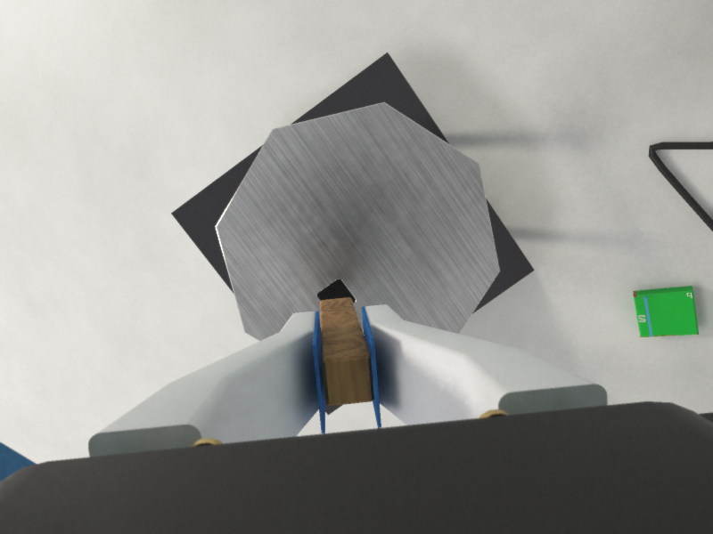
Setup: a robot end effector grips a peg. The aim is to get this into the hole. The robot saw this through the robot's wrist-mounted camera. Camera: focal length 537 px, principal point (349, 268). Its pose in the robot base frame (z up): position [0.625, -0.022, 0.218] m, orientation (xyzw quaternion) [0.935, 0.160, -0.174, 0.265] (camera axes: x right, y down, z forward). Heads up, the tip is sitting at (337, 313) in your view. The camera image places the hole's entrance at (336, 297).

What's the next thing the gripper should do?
Twist the peg 31° anticlockwise, as seen from its back end. Then slide it straight in.

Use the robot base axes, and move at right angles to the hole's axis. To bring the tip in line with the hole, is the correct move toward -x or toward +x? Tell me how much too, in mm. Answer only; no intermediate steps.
0 mm

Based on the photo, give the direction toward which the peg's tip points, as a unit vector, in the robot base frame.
[-0.35, -0.44, -0.83]

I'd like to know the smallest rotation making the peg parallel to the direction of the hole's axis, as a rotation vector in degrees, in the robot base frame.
[1, -1, 0]

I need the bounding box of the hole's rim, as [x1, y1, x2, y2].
[315, 277, 356, 317]

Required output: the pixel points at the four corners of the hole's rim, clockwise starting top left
(315, 294), (339, 277), (356, 300), (333, 317)

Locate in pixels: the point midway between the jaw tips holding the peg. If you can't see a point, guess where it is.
(343, 344)

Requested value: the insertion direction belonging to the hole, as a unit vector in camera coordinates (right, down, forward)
[-0.04, -0.15, 0.99]

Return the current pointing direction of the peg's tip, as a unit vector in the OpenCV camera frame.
[-0.06, -0.14, 0.99]

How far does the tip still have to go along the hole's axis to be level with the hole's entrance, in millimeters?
Unclear from nearly end-on: about 13 to 35 mm. A side view would settle it.

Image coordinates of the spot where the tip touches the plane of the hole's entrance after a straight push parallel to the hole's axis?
(336, 297)
